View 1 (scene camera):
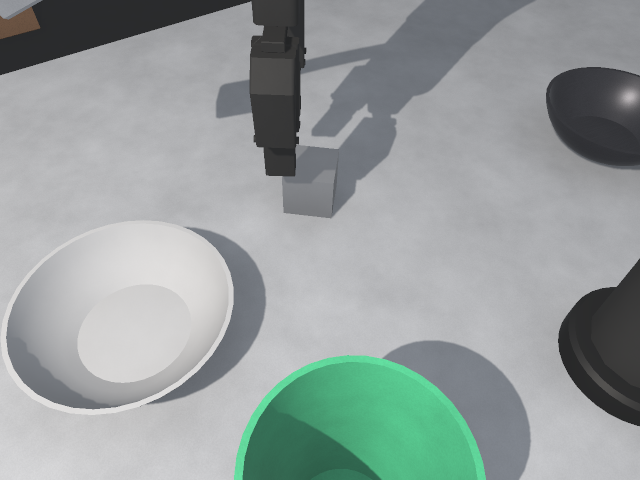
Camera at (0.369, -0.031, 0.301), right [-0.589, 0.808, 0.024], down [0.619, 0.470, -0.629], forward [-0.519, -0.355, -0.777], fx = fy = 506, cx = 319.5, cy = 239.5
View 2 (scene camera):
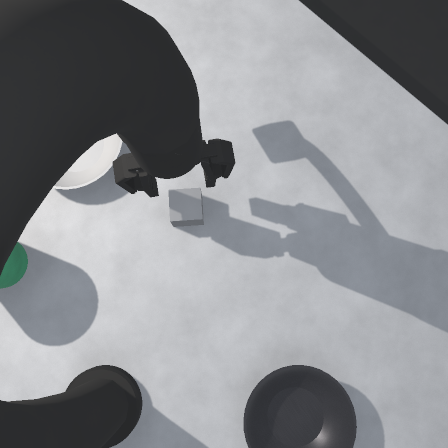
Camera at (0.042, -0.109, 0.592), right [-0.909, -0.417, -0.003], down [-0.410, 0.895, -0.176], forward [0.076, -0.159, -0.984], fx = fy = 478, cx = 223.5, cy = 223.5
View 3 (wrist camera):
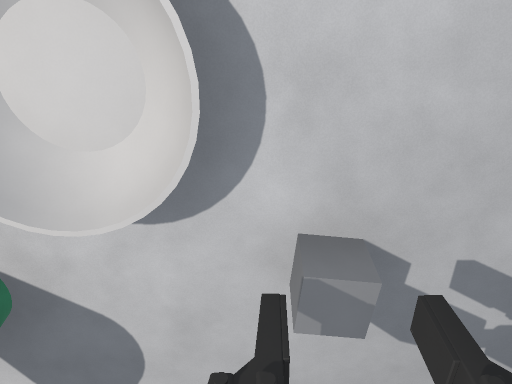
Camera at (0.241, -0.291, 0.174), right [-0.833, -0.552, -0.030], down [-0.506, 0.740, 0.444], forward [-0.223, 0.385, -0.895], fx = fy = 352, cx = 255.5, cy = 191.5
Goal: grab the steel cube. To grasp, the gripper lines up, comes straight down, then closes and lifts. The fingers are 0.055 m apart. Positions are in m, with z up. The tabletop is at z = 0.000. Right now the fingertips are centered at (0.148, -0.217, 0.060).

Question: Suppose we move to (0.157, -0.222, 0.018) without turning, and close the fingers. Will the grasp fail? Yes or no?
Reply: Yes
